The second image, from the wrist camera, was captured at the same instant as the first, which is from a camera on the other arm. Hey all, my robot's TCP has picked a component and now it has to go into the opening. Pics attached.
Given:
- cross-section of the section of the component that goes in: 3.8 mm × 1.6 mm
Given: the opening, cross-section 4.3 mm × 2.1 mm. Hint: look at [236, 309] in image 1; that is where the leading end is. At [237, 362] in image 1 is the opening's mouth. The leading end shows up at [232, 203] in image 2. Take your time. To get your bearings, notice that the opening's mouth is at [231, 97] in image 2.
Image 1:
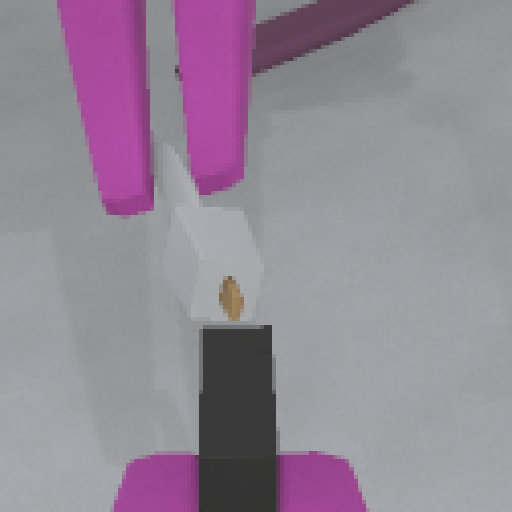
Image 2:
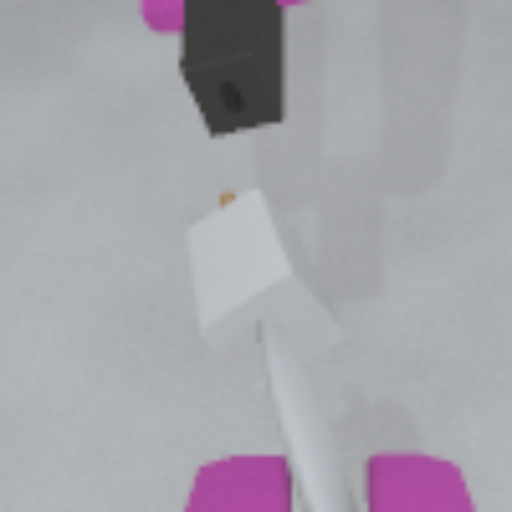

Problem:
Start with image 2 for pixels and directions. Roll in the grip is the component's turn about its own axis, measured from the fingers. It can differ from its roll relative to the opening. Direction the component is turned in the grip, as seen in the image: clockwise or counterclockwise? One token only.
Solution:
counterclockwise
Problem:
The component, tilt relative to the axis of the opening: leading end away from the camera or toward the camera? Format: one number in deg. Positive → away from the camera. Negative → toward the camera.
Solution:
5.3
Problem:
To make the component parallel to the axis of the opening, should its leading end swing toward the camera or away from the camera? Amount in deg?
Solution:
toward, 5.3 deg
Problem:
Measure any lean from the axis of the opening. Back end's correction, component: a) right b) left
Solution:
b
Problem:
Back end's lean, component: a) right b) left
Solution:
a
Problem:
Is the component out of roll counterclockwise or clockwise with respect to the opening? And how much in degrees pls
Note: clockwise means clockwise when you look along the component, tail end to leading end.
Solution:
Hard to tell from this view: somewhere between 16.0 deg clockwise and 17.0 deg counterclockwise. A closer look or another angle would help.
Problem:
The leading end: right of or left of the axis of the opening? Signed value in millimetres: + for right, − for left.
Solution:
0
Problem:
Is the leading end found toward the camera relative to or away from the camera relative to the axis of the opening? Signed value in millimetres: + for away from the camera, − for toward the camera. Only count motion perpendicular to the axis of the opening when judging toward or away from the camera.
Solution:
1
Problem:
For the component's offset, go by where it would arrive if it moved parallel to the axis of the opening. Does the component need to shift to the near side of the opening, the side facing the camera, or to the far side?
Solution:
near
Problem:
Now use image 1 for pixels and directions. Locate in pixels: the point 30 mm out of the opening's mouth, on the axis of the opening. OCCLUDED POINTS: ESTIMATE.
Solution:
[235, 236]
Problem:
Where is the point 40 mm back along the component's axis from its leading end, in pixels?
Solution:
[168, 172]
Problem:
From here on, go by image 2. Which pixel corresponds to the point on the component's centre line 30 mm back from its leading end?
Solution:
[307, 438]
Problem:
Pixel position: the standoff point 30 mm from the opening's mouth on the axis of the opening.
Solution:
[222, 325]
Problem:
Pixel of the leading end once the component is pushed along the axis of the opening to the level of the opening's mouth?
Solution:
[236, 106]
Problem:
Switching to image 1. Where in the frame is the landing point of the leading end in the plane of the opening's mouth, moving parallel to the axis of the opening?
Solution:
[237, 372]
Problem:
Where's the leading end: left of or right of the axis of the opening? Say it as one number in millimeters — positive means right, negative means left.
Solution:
0
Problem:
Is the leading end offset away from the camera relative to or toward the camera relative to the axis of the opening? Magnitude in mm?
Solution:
away, 1 mm
